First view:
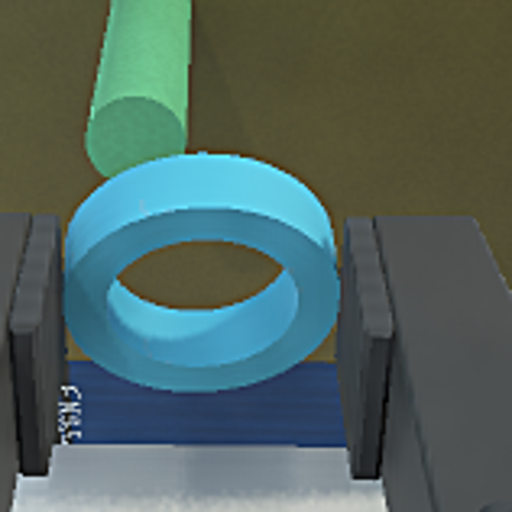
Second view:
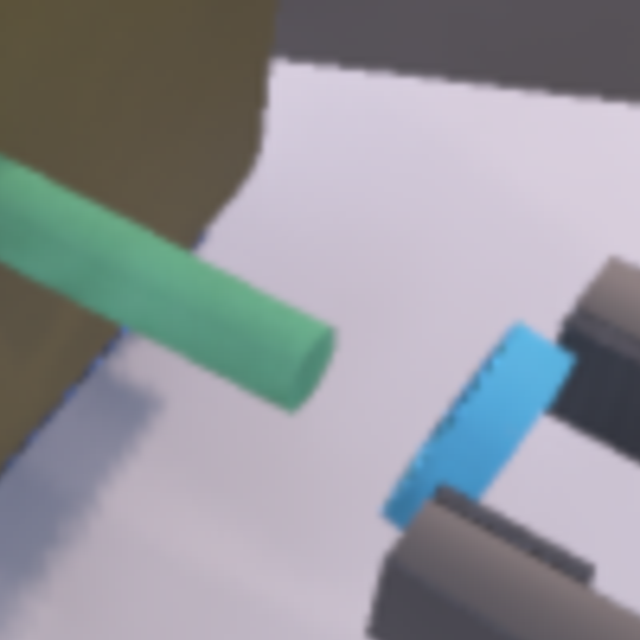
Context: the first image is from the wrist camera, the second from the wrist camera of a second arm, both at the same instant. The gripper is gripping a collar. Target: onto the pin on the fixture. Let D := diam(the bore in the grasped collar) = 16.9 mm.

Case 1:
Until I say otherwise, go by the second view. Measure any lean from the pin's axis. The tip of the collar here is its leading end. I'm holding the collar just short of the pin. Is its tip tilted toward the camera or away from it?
Toward the camera.
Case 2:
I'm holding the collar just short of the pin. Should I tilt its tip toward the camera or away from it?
Away from the camera.
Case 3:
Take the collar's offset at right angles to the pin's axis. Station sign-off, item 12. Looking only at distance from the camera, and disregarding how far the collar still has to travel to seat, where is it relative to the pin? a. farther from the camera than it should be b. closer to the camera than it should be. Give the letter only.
a
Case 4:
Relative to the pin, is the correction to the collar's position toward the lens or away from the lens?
Toward the lens
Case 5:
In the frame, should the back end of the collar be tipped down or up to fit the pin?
up
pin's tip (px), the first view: [135, 142]
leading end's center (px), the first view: [198, 250]
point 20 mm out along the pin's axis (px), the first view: [124, 240]
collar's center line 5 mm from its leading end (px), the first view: [201, 291]
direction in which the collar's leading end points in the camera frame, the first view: [-0.03, -0.73, 0.69]
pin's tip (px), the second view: [312, 371]
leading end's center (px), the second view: [447, 418]
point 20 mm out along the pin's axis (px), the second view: [483, 460]
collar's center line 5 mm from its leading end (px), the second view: [486, 445]
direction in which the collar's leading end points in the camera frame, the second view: [-0.82, -0.57, -0.01]
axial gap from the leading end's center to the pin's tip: 13.0 mm
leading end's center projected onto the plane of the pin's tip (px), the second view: [339, 362]
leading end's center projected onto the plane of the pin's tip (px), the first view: [199, 187]
